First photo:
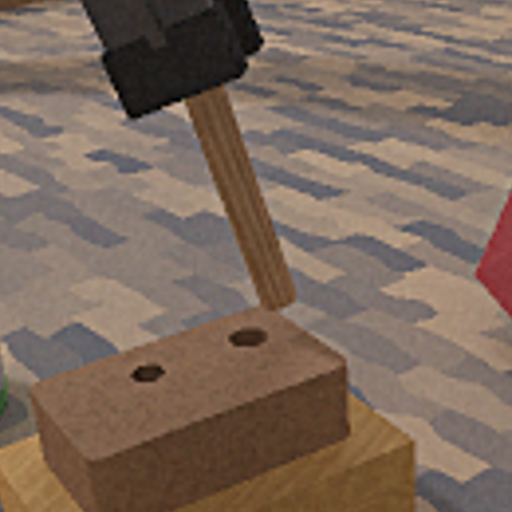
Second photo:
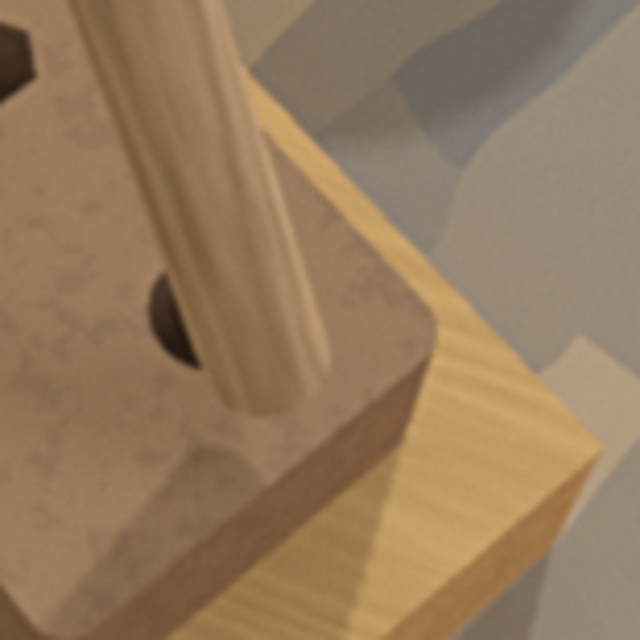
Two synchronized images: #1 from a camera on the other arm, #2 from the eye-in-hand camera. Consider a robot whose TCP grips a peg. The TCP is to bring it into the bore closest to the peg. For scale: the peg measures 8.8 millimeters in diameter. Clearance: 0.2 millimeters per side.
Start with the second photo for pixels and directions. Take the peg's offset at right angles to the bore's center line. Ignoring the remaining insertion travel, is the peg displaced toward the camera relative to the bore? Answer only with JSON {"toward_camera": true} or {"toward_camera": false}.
{"toward_camera": true}
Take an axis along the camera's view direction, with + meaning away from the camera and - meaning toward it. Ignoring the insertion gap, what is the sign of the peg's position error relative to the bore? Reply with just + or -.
-
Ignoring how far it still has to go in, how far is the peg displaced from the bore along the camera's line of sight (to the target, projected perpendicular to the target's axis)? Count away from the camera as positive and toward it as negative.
-6 mm
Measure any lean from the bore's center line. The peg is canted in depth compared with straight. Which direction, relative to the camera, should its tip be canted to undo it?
Away from the camera
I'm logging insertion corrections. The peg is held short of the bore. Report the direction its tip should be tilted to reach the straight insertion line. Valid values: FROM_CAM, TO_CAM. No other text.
FROM_CAM
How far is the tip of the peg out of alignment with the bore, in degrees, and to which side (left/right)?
16 degrees, right
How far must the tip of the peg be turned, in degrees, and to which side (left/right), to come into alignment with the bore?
16 degrees, left
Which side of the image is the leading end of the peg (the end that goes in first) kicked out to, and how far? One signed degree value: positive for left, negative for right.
-16°
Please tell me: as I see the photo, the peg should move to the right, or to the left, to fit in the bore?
To the left
